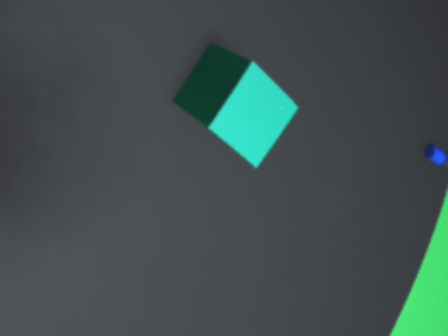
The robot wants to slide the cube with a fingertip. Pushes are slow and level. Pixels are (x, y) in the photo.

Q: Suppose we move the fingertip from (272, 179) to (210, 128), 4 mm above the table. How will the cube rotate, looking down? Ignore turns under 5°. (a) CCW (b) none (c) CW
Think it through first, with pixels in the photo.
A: In the photo, it goes mostly left.
The center of mass is at (234, 103). Projected to the push's height, it's at (220, 94).
The push's line passes below the center of mass.
Pushing left, below the center of mass, turns it clockwise.
Answer: c
